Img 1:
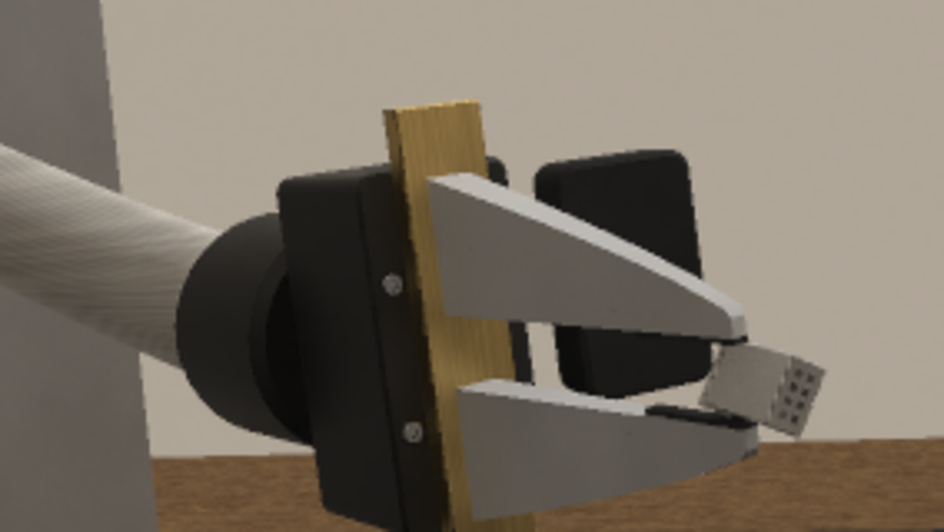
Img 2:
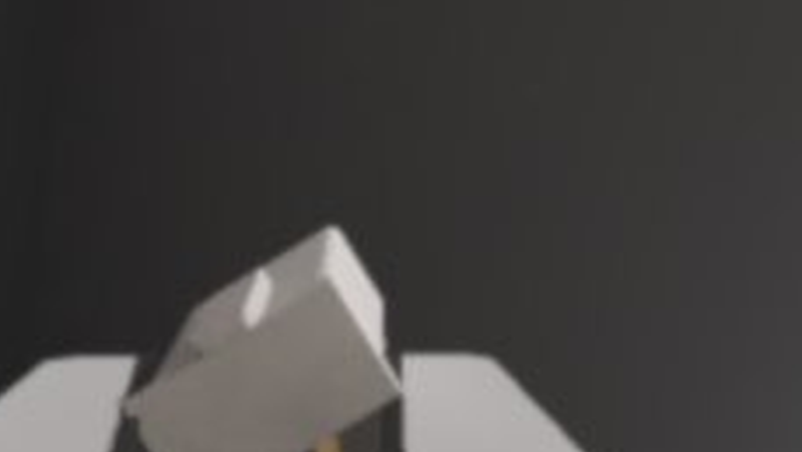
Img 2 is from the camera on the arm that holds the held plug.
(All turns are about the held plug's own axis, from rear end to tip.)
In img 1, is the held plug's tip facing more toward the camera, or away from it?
toward
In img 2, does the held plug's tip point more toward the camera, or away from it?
away
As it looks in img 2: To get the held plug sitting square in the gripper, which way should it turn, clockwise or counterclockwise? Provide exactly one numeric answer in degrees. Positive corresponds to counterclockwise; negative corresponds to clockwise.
-31
